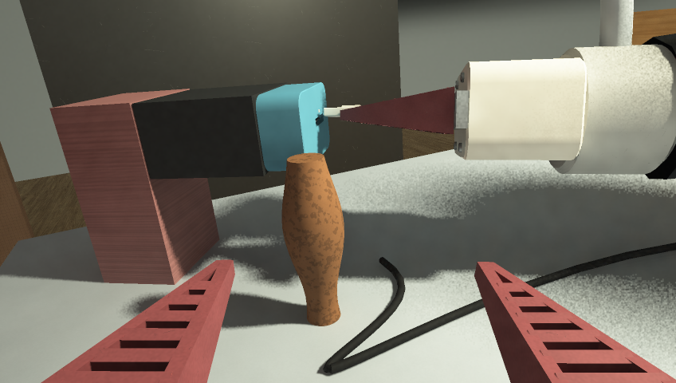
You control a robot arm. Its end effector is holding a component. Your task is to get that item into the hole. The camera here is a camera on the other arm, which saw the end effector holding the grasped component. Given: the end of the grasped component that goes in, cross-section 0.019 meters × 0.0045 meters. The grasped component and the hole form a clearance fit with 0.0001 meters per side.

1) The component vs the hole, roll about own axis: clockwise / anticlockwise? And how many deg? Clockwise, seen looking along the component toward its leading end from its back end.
12° clockwise
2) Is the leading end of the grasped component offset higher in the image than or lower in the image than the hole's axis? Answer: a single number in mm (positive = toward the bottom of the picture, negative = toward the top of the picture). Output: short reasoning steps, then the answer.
Leading end at [327, 112], hole at [319, 119]
Gap along the axis ≈ 3.8 mm
Pushed straight in, it lands at [320, 113]
Its miss has a component of 6.8 px toward the top of the picture
Scale that way ≈ 1.75 px/mm
Offset = 6.8 / 1.75 = 3.9 mm
So: -3.9
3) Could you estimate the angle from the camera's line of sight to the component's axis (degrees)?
78
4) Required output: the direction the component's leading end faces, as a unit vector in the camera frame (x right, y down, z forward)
[-0.99, -0.01, 0.17]
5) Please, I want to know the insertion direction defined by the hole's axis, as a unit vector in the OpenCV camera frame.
[-0.98, 0.02, 0.19]
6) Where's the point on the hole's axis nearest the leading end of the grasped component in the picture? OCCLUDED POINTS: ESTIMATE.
[326, 119]
